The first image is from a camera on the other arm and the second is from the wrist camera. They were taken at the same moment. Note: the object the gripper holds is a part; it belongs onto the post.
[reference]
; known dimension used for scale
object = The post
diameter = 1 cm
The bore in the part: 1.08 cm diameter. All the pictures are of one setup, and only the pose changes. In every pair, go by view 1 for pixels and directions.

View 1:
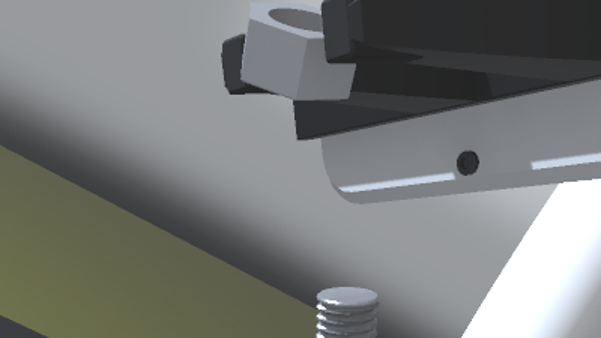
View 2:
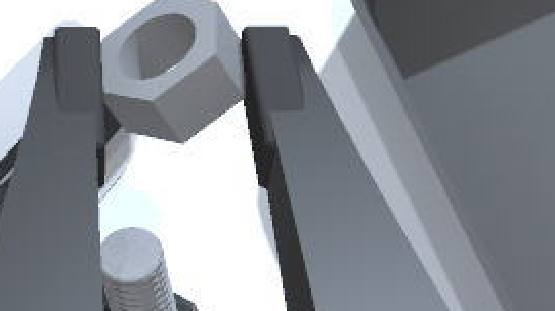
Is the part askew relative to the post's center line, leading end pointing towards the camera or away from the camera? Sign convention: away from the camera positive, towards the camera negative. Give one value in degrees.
15
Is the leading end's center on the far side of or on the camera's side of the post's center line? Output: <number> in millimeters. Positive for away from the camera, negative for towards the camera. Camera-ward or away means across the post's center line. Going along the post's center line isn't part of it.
8.4
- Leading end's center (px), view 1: (293, 80)

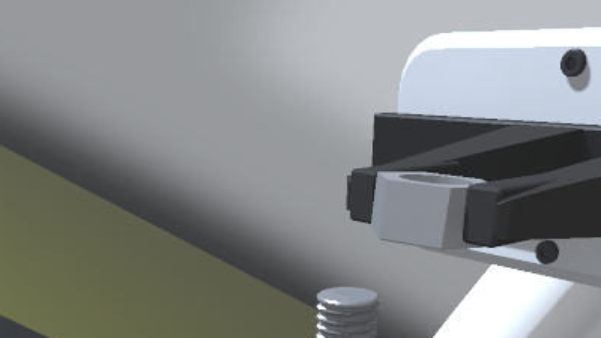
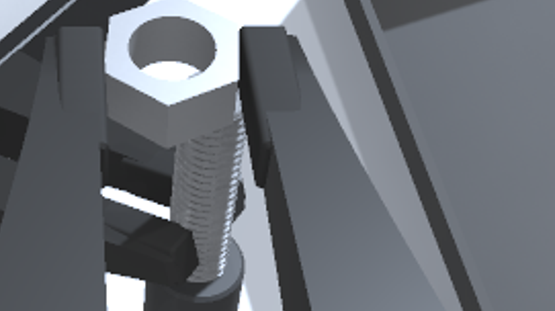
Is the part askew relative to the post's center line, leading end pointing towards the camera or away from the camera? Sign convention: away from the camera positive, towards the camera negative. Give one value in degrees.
-1
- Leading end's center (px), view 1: (427, 237)

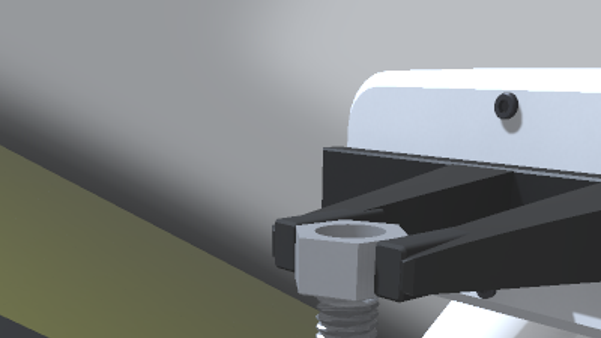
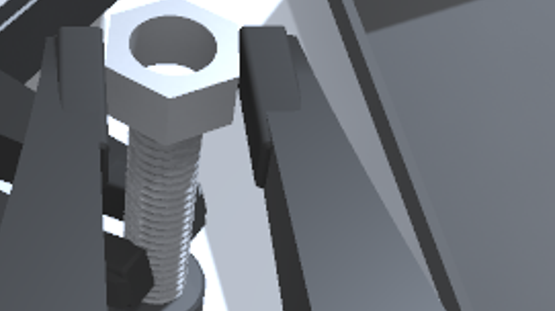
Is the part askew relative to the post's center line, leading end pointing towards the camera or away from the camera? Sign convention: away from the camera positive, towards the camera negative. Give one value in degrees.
0
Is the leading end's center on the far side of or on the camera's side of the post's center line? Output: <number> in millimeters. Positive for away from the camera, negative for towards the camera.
0.0
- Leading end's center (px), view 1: (348, 286)

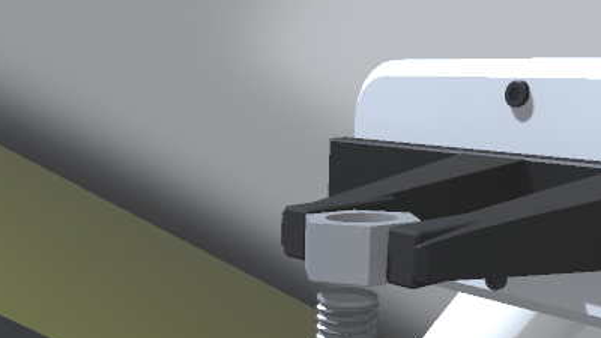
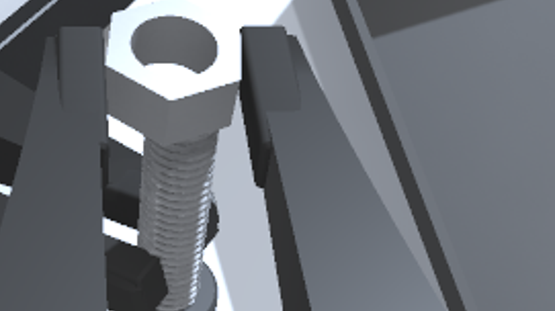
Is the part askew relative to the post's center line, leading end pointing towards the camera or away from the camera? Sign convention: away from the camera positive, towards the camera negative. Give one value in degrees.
-3
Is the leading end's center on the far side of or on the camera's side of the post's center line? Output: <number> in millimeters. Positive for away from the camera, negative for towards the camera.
-1.6
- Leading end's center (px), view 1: (359, 274)
